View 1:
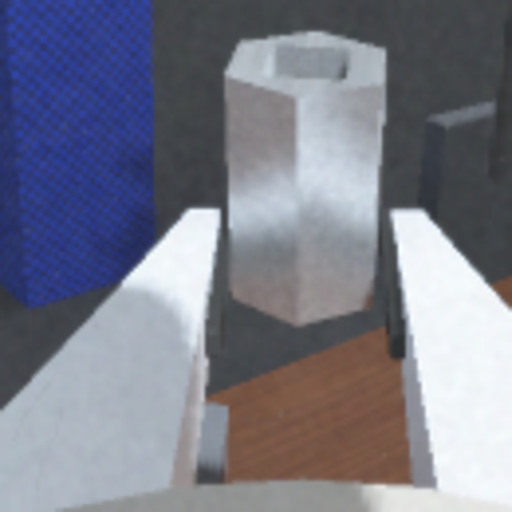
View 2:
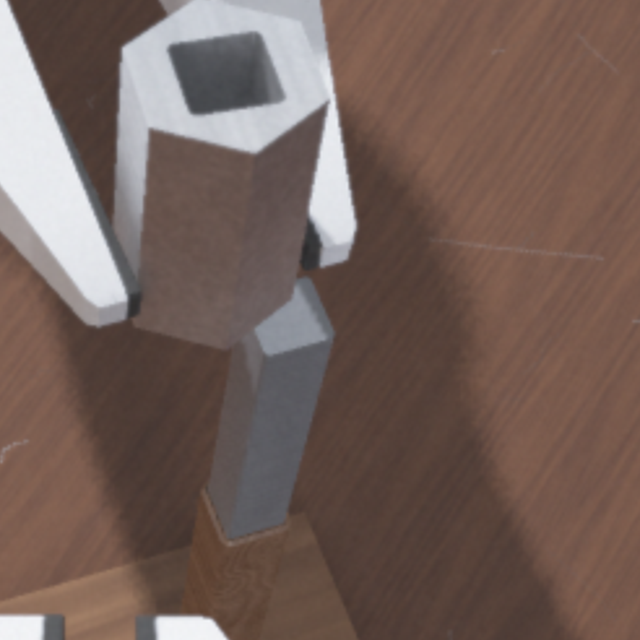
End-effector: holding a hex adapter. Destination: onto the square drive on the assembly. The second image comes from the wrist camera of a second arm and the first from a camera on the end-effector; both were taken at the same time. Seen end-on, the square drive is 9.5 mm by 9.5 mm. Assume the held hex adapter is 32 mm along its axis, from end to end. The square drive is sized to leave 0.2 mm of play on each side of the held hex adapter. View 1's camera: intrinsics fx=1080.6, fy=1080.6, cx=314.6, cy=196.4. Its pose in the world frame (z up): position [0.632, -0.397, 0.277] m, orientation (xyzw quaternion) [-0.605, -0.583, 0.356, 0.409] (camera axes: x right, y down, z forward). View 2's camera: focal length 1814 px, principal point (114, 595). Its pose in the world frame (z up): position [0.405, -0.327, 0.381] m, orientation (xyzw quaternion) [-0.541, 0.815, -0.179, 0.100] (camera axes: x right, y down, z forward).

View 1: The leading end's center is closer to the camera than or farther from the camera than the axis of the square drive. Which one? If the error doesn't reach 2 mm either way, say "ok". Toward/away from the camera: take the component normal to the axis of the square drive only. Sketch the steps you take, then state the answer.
View 1: leading end at (305, 281), square drive at (192, 423)
View 2: leading end at (201, 277), square drive at (287, 315)
Let g be the gap along the axis, d the offset away from view 1's camera, and s the offset to the right in view 1
s ≈ 15.0 mm
In view 1 it looks 18.4 mm out along the axis: 0.81 g + 0.59 d - 0.04 s = 18.4
In view 2 it looks 2.2 mm out along the axis: 0.55 g - 0.69 d - 0.48 s = 2.2
Solving: g = 21.1 mm, d = 3.2 mm
So: Farther
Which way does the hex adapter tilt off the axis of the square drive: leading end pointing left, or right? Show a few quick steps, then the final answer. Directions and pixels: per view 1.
Leading end at (305, 281)
30 mm back along its center line: (307, 75)
If it were straight, that would be at (316, 67)
The difference has a component of 9.2 px left
At about 8.18 px/mm, that's 9.2 / 8.18 = 1.1 mm
Its tail end leans asin(1.1 / 30) = 2° that way, so its leading end points right
So: Right
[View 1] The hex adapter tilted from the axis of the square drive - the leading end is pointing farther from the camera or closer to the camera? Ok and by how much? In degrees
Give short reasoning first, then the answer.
If it were straight, the hex adapter would be seen about 61° from end-on
It's seen about 56° from end-on
Its tail end leans 61 - 56 = 5° closer to the camera, so its leading end points farther from the camera
So: 5° farther
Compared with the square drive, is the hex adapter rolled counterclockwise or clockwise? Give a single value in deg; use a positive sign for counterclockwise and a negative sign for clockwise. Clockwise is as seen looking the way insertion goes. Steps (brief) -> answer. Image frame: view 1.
Across its leading end, its midline runs from (238, 276) to (374, 286)
Matched to the square drive, that would run from (237, 280) to (374, 282)
So it's rolled about 5° clockwise
So: -5
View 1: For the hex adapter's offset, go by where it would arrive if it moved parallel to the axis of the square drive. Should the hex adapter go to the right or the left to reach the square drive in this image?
The left
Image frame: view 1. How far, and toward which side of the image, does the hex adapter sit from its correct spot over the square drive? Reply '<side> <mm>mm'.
right 15.0mm
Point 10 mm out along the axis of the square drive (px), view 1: (192, 362)
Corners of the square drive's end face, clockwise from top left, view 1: (163, 402), (229, 405), (223, 446), (153, 443)
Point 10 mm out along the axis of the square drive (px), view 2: (297, 271)
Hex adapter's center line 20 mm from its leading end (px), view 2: (216, 155)
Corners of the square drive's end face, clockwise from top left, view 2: (239, 295), (309, 276), (336, 336), (265, 356)
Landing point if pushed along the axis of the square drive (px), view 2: (188, 372)
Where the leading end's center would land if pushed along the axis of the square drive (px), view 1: (299, 411)
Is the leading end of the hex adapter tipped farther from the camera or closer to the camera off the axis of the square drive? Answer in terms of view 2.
Closer
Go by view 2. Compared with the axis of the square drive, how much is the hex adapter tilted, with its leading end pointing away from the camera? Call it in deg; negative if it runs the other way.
-5
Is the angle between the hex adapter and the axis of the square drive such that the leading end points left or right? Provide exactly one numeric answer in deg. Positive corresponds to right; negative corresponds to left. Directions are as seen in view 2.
+1
